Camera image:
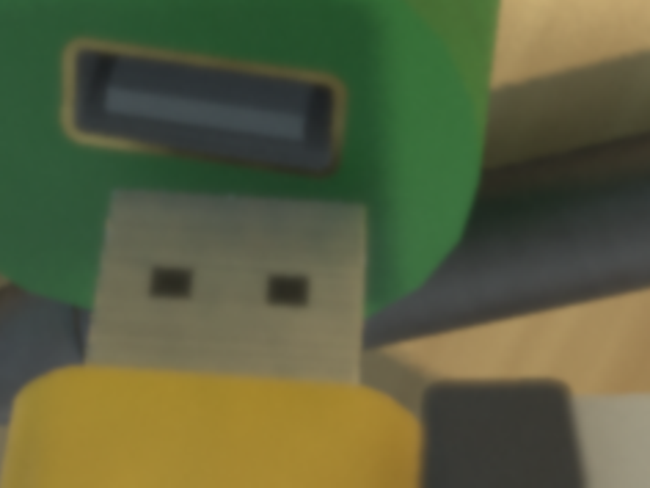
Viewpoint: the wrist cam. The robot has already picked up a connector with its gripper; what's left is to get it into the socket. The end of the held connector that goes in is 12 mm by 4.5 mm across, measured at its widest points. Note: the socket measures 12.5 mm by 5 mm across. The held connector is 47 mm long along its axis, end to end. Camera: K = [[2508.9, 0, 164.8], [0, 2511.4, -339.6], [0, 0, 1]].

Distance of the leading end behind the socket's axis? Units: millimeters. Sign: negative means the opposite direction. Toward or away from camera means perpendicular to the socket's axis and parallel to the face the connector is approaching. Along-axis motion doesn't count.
4.2
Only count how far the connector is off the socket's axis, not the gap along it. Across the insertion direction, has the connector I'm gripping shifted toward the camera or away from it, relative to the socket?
It has shifted away from the camera.
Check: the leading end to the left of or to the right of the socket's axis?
right
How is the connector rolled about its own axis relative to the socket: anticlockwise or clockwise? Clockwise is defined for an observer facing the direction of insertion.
anticlockwise
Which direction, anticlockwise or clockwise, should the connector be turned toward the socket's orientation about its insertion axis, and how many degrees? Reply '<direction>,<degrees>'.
clockwise,2
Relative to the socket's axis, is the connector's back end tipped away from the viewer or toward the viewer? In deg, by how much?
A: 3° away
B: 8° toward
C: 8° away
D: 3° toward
C
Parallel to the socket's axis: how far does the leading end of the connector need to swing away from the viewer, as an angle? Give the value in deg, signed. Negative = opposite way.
8
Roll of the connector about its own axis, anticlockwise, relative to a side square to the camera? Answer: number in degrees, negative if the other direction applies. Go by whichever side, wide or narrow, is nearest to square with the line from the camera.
4
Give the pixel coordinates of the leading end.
[238, 226]
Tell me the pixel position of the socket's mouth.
[202, 108]
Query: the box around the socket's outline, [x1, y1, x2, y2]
[72, 45, 336, 170]
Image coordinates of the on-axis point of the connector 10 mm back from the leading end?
[222, 396]
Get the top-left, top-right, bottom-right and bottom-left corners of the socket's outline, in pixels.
[75, 45], [336, 84], [328, 170], [72, 131]
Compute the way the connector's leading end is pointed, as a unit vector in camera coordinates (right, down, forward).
[0.10, -0.57, 0.82]
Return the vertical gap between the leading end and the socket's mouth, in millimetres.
2.4
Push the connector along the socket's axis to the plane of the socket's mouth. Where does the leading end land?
[247, 195]
